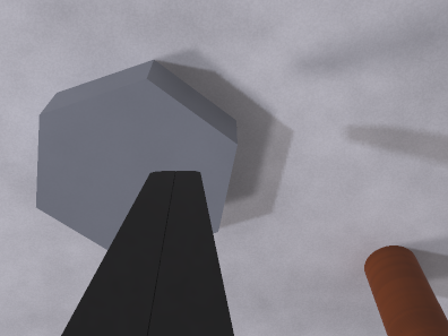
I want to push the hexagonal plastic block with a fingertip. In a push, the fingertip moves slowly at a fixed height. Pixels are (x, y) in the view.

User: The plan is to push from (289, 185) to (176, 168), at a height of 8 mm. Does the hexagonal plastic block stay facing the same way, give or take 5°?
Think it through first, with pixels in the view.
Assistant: In the view, it goes mostly left.
The center of mass is at (138, 163).
The push's line passes through the center of mass.
Pushing left, through the center of mass, slides it with almost no turn.
Answer: Yes.
